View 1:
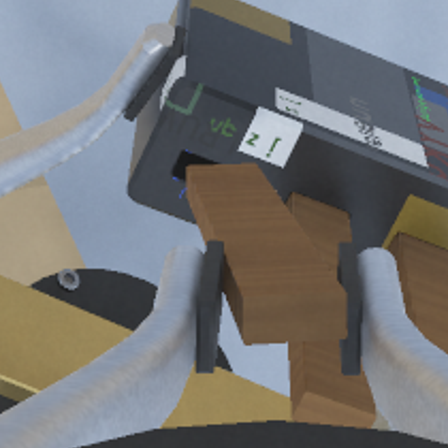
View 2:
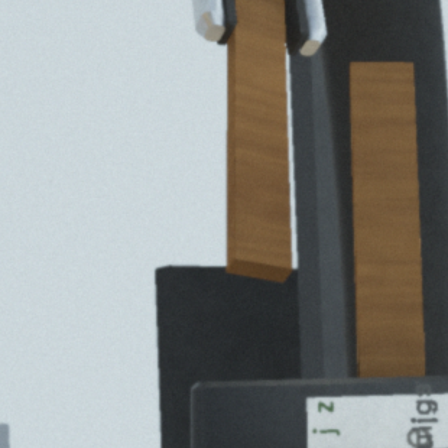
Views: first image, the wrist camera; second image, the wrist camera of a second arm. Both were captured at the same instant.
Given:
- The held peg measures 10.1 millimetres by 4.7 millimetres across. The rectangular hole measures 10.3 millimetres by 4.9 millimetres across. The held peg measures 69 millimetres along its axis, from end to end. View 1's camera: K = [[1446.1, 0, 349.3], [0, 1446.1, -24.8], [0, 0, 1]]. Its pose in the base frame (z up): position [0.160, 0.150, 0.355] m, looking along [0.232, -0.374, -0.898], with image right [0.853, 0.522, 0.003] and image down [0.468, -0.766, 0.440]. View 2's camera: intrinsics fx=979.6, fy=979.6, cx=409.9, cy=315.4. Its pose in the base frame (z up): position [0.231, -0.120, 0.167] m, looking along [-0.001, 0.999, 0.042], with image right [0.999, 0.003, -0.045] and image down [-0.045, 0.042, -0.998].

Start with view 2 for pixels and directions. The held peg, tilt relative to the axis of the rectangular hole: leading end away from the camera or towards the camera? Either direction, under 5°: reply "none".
towards
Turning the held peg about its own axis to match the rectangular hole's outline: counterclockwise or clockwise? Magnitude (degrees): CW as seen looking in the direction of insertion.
clockwise, 23°
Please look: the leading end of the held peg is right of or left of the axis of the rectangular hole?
left
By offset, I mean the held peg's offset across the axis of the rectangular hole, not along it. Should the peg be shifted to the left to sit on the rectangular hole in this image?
No
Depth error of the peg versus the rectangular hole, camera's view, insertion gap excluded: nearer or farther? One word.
farther
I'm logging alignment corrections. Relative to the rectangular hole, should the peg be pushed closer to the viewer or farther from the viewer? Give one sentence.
It should be pushed closer to the viewer.
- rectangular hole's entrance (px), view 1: (206, 175)
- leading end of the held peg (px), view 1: (221, 180)
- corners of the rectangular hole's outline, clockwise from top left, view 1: (182, 150), (242, 173), (230, 198), (170, 176)
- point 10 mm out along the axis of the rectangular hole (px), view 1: (205, 206)
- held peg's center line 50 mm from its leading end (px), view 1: (268, 267)
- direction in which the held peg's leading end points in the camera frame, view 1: [-0.19, -0.05, 0.98]
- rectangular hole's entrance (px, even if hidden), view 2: (267, 385)
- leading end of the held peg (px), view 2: (259, 270)
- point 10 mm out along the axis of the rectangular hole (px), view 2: (266, 320)
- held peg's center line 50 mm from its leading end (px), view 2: (256, 42)
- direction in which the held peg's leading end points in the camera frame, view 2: [0.08, 0.88, -0.46]
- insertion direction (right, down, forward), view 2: [0.04, 0.99, -0.16]
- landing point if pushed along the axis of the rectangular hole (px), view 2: (260, 391)
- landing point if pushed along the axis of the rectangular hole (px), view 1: (223, 118)
